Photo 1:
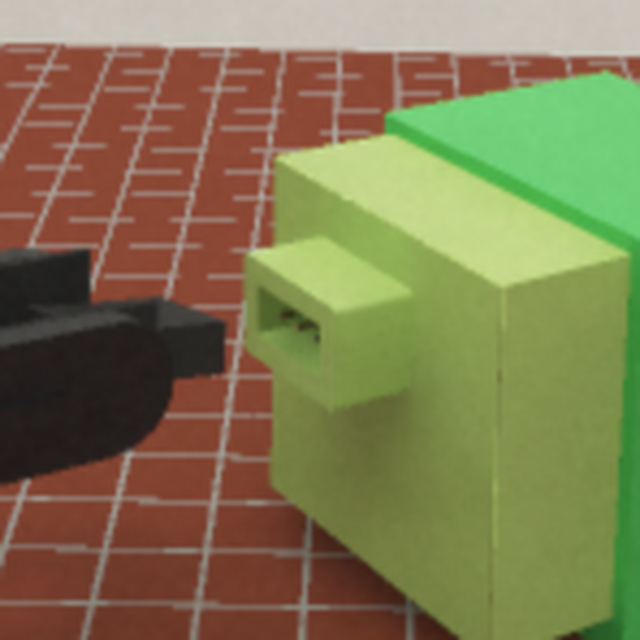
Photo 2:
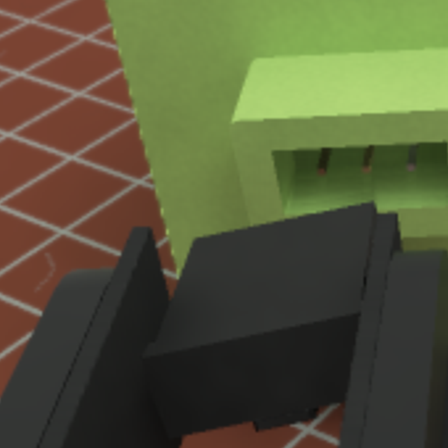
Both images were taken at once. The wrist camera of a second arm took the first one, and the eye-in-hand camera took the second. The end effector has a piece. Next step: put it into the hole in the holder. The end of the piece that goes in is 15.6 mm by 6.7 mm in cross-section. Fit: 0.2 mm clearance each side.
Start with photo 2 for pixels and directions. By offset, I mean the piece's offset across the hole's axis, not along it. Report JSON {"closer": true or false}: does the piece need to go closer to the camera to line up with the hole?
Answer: {"closer": true}
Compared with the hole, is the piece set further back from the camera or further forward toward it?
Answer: Further back
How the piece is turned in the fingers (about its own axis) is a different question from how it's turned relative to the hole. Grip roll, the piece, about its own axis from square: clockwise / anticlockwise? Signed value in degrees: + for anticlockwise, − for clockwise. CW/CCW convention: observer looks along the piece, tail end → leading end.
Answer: 8
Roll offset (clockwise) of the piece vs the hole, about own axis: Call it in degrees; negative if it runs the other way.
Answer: -8
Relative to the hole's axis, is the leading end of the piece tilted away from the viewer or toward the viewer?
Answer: away
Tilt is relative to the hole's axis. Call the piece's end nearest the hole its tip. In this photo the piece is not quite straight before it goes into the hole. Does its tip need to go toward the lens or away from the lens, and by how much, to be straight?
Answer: Toward the lens, 9°
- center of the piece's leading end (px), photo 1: [193, 334]
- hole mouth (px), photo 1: [287, 330]
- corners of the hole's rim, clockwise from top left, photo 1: [256, 283], [321, 326], [320, 378], [256, 333]
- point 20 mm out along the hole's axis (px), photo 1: [149, 363]
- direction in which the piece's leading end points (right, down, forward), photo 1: [0.79, 0.02, 0.62]
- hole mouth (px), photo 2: [364, 178]
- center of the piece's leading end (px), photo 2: [295, 252]
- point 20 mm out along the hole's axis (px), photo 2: [340, 313]
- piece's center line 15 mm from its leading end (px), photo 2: [275, 341]
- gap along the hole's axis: 11 mm
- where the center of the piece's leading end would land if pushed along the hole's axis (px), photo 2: [312, 180]
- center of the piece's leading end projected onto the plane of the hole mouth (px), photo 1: [268, 316]
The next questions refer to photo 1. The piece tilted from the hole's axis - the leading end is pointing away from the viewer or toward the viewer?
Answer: away
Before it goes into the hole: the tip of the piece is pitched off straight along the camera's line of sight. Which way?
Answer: Away from the lens
